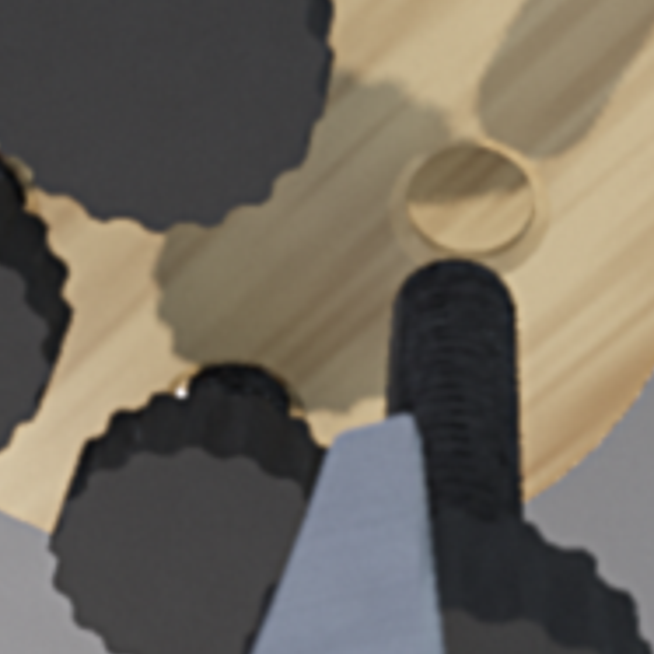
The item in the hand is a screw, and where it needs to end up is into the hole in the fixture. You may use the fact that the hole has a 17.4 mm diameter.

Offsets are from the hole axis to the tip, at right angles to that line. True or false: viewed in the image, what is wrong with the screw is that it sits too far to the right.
False
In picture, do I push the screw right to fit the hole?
Yes
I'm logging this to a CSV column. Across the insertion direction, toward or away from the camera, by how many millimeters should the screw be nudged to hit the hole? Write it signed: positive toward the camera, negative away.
4.1
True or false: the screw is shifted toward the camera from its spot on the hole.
False
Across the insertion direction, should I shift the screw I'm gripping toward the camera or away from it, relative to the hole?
I should shift it toward the camera.
